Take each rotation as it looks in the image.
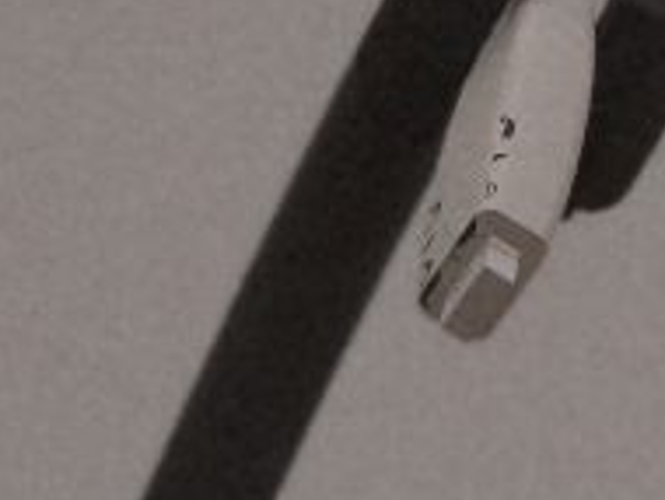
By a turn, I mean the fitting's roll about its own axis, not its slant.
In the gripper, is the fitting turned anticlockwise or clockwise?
clockwise
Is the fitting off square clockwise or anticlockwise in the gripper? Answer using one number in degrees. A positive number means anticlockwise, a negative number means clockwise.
-5
